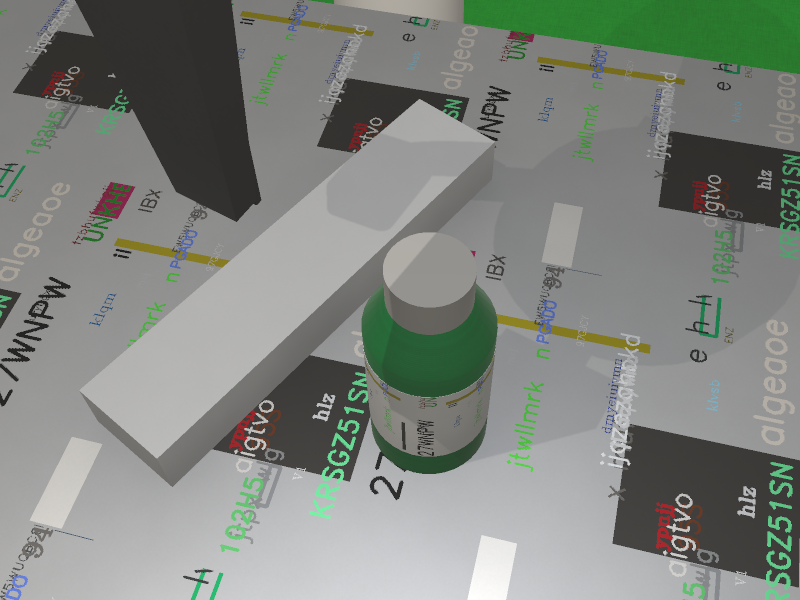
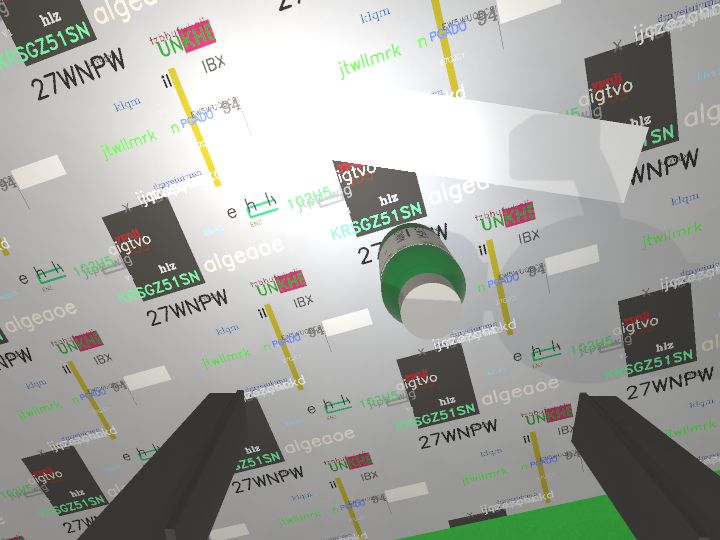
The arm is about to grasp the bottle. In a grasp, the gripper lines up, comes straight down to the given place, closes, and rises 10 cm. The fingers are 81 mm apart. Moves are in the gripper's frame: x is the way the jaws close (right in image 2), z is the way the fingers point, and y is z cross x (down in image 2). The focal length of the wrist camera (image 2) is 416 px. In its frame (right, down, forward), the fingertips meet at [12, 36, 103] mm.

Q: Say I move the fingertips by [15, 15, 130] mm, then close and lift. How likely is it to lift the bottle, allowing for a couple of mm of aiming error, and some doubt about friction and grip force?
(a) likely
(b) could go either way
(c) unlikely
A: a
